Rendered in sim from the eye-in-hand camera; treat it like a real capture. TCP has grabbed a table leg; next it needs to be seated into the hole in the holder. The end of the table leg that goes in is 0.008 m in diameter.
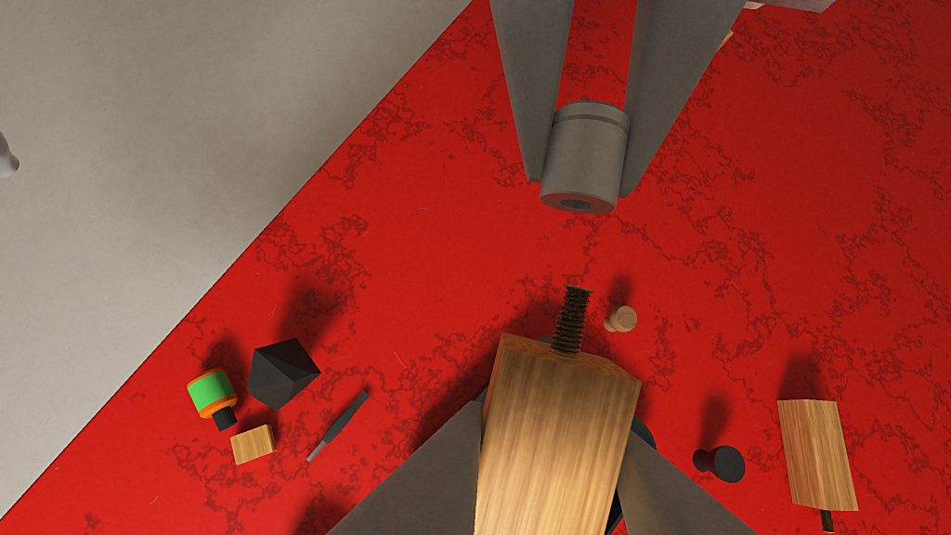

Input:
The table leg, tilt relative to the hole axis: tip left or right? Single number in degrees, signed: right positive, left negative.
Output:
4

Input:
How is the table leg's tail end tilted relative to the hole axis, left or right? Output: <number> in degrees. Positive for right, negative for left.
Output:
-4

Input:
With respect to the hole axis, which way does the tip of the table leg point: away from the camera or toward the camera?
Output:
toward

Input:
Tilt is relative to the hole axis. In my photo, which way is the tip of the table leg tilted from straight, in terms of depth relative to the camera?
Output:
Toward the camera

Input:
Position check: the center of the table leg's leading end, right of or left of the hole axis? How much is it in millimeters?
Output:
right, 4 mm

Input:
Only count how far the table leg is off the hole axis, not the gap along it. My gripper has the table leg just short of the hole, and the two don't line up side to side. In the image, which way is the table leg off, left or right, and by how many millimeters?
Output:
Right, 4 mm
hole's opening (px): [576, 204]
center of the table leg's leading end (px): [579, 287]
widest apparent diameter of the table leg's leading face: 31 px
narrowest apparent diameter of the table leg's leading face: 1 px
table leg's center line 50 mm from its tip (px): [532, 478]
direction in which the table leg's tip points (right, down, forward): [0.24, -0.97, 0.01]
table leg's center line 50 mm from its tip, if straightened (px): [546, 487]
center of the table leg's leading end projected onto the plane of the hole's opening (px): [592, 207]
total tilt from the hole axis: 6 deg
